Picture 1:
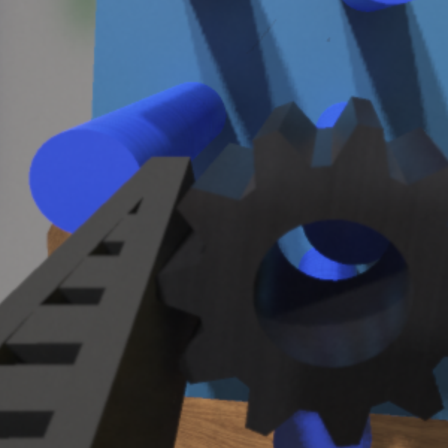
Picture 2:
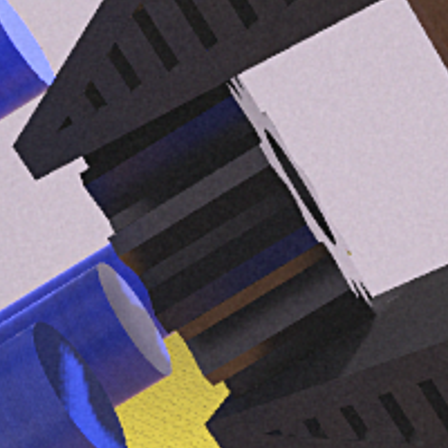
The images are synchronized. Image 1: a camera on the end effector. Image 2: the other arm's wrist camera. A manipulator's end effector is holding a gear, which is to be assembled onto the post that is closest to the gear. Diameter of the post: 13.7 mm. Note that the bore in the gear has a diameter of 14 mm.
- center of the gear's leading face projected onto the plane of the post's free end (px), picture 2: (121, 296)
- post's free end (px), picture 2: (135, 319)
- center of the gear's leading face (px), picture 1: (333, 224)
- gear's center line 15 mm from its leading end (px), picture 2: (284, 197)
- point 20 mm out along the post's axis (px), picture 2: (298, 220)

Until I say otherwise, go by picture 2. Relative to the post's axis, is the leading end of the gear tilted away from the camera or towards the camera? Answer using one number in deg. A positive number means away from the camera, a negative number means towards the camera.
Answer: 0
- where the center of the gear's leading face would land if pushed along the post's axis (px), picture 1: (333, 210)
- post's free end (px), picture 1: (354, 215)

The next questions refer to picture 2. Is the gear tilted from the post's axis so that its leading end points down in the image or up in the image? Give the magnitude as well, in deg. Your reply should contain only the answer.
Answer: 0 degrees
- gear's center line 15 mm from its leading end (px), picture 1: (333, 284)
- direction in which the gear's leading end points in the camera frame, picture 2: [-0.86, 0.51, 0.08]
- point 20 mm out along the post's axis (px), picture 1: (362, 291)
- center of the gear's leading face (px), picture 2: (161, 272)

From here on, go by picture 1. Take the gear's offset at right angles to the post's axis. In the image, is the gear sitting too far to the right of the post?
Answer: No

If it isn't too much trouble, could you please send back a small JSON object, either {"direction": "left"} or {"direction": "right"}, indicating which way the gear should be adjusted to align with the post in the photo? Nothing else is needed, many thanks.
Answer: {"direction": "right"}
